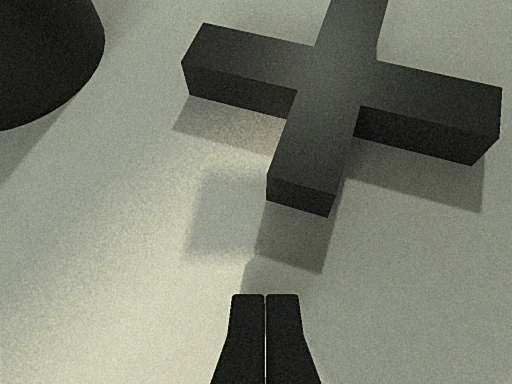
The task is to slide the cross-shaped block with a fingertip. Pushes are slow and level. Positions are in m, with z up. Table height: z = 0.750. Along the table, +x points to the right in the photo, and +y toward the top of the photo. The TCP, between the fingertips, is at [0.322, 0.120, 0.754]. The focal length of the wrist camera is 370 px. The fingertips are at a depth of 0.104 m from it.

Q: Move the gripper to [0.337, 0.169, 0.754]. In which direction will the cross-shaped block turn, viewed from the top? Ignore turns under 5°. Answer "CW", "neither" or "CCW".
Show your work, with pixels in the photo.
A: The push goes from [265, 306] to [309, 155].
In the photo, it goes mostly up.
The center of mass is at [332, 91]. Projected to the push's height, it's at [330, 99].
The push's line passes through the center of mass.
Pushing up, through the center of mass, slides it with almost no turn.
Answer: neither
